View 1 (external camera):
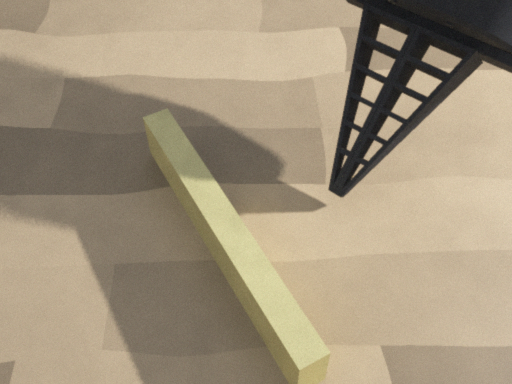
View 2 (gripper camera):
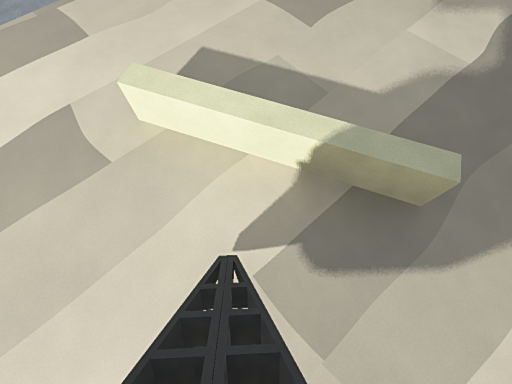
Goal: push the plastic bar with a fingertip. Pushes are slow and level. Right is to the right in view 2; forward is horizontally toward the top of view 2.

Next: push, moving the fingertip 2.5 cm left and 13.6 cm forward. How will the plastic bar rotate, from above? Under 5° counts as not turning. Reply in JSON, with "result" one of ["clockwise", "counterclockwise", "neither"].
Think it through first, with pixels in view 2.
The push goes from [228, 259] to [201, 60].
In view 2, it goes mostly up.
The center of mass is at [277, 134]. Projected to the push's height, it's at [275, 143].
The push's line passes left of the center of mass.
Pushing up, left of the center of mass, turns it clockwise.
Answer: {"result": "clockwise"}

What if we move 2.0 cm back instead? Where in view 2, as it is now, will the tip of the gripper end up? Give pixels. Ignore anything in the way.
[226, 303]

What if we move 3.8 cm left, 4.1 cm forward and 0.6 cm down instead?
[166, 187]
